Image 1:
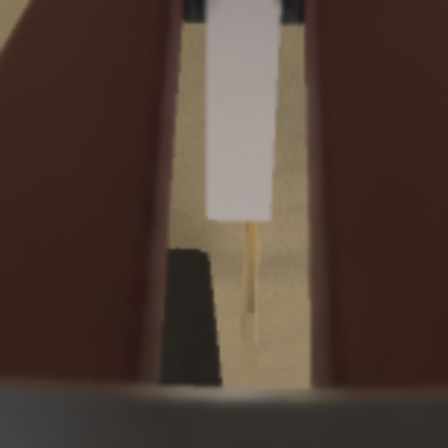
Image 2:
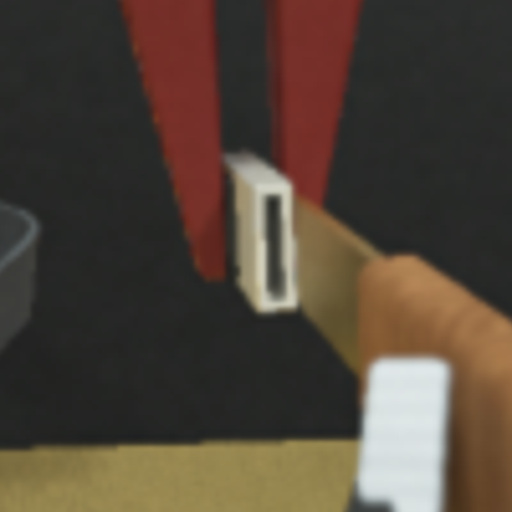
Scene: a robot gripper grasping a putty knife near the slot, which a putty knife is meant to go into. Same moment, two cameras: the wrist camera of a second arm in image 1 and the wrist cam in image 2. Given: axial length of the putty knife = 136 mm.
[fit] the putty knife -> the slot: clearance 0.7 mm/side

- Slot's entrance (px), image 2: (274, 248)
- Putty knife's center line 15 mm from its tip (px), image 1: (249, 331)
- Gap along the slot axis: 15.3 mm
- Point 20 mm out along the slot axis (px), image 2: (293, 268)
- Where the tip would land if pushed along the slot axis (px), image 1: (254, 163)

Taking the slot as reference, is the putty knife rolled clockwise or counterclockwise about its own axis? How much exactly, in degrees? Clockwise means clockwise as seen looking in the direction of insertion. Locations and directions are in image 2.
0°
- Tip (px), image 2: (298, 247)

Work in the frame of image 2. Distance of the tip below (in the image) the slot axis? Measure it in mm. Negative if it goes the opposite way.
-2.3

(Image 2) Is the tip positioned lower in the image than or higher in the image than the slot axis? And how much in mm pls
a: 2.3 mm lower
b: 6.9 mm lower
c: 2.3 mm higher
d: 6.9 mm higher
c
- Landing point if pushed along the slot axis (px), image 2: (283, 233)
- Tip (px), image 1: (251, 255)
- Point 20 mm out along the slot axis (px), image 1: (237, 264)

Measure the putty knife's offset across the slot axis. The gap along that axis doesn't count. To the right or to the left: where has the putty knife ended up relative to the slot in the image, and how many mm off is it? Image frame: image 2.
To the right, 1.4 mm

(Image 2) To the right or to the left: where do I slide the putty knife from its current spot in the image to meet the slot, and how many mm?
To the left, 1.4 mm

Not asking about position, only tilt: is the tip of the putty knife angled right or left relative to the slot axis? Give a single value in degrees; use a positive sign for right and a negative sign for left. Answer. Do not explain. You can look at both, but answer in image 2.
0

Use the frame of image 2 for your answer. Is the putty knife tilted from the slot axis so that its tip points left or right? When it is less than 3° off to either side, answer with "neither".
neither
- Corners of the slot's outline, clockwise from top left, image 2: (262, 195), (281, 193), (286, 300), (268, 302)
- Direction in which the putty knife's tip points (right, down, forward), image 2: [-0.30, -0.09, 0.95]
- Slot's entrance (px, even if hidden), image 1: (240, 147)
